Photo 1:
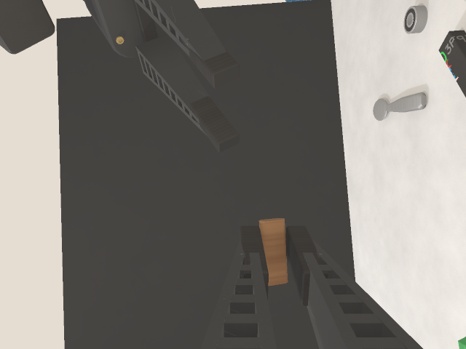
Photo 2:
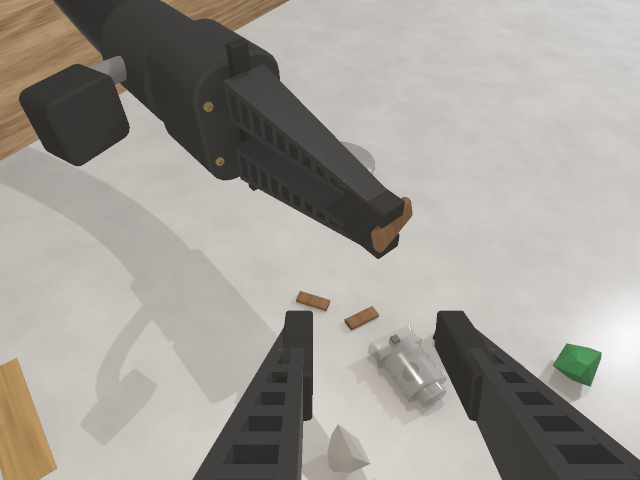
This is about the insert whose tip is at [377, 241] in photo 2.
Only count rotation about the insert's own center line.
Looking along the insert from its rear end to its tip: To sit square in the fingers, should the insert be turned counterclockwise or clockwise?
Counterclockwise
